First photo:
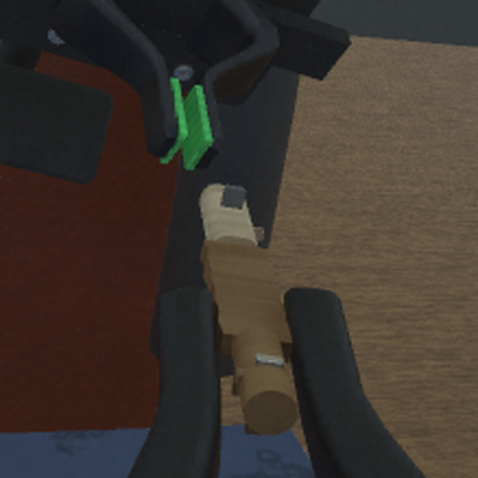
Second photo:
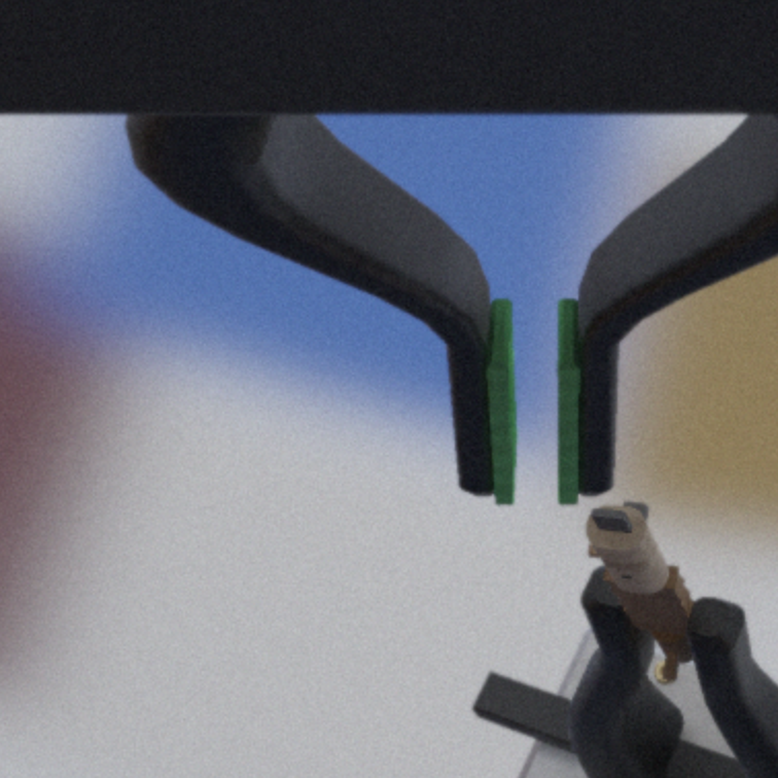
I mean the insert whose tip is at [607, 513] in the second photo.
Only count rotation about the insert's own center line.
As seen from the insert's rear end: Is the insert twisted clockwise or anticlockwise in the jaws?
clockwise
